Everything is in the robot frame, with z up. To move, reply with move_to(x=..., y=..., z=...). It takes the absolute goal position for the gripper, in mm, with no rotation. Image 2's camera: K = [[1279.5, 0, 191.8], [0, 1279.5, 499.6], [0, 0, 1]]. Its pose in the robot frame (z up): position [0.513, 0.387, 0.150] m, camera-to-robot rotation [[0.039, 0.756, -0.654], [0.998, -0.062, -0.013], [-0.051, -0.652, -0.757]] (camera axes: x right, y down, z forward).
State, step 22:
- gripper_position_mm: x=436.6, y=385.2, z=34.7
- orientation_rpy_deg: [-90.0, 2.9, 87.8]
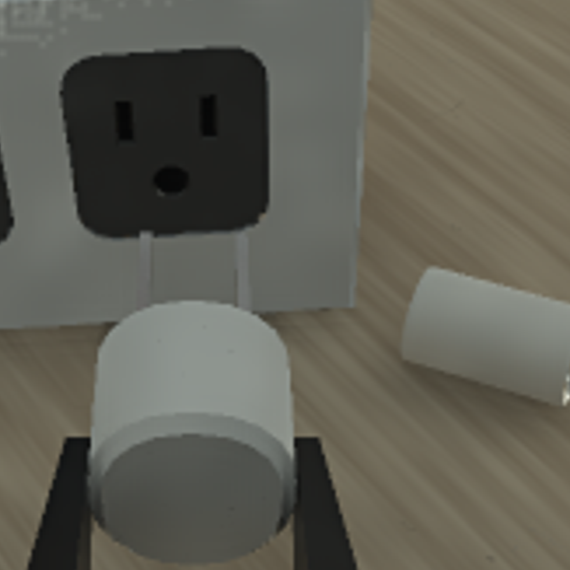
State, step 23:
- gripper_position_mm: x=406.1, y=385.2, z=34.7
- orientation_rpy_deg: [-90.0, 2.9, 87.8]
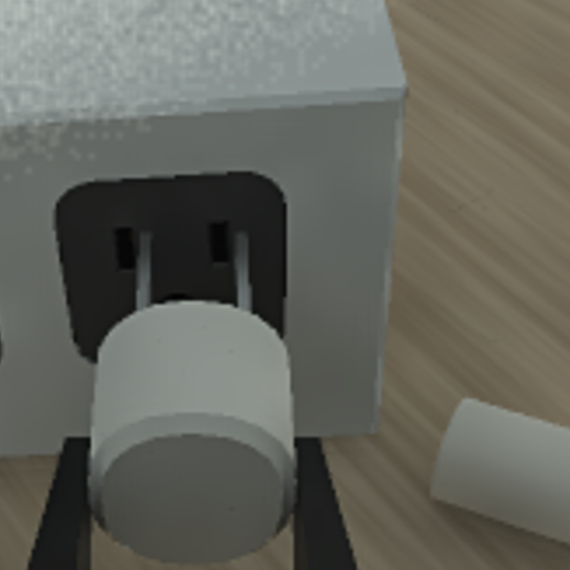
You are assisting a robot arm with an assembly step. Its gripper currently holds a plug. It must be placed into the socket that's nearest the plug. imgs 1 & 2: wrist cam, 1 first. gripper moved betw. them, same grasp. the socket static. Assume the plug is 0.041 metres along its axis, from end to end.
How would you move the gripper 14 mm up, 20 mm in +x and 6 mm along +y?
move_to(x=426.1, y=391.2, z=48.7)

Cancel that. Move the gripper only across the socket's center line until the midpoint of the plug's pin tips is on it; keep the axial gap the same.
move_to(x=406.1, y=382.6, z=35.0)
